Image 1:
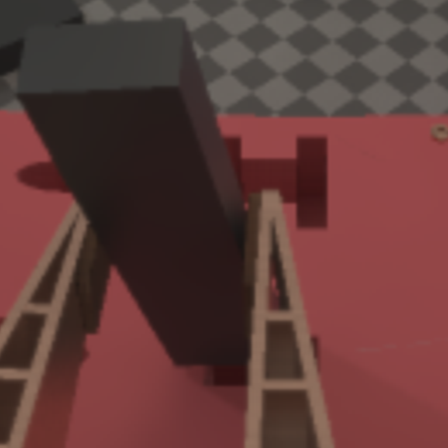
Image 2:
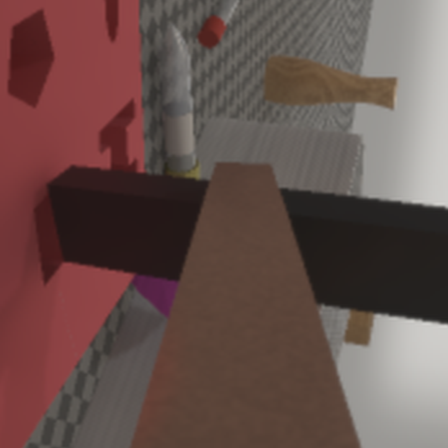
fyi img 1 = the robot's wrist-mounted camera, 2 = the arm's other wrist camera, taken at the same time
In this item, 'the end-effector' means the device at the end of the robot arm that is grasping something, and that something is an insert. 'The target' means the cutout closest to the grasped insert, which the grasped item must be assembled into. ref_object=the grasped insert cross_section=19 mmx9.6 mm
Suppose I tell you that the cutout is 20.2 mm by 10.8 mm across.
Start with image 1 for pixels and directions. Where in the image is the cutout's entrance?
(262, 360)
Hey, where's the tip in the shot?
(229, 340)
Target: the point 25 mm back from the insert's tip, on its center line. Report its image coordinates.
(201, 282)
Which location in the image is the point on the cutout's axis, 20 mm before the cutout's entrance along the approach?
(258, 301)
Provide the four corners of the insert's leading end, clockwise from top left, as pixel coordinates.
(177, 317), (282, 313), (282, 363), (174, 366)
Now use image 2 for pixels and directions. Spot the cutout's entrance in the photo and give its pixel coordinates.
(49, 236)
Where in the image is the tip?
(67, 213)
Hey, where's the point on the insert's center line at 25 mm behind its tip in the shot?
(167, 227)
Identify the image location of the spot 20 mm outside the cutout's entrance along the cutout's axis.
(132, 250)
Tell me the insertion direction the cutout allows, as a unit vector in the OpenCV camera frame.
[-0.97, -0.14, 0.21]
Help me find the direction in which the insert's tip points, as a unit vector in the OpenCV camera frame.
[-0.91, -0.12, 0.39]
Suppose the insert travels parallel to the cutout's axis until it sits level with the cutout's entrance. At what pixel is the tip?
(50, 210)
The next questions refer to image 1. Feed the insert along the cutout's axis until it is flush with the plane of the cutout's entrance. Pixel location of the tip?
(230, 352)
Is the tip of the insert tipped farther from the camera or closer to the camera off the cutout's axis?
farther
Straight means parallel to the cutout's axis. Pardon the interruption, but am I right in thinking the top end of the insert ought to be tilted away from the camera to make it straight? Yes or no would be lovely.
Yes
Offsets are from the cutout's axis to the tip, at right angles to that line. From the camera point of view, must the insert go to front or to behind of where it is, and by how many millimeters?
To front, 2.3 mm
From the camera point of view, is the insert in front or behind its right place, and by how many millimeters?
Behind, 2.3 mm
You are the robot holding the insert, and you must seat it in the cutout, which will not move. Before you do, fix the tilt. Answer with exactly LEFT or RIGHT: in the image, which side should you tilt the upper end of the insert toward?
RIGHT
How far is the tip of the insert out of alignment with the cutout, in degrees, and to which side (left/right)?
7.3 degrees, right
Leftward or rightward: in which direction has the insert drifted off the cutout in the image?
Leftward
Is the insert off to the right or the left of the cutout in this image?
The left
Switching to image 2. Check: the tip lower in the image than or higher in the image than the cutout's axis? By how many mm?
5.7 mm higher
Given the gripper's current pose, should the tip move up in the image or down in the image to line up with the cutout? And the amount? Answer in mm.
5.7 mm down
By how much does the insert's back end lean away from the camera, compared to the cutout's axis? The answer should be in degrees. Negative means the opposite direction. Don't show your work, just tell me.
-10.7
